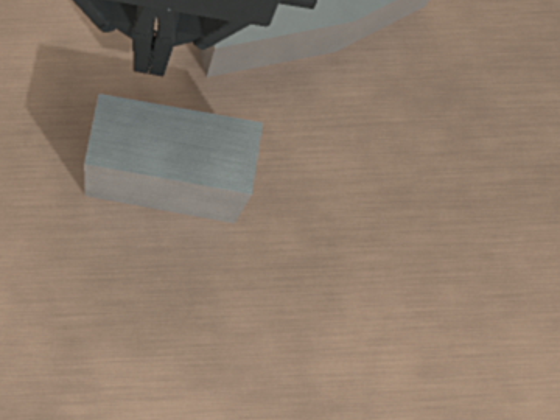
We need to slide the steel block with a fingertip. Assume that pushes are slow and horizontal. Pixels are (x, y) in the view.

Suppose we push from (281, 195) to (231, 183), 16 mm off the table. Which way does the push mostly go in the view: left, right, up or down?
left

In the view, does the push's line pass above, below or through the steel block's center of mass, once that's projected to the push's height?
Through it

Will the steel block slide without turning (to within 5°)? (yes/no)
yes
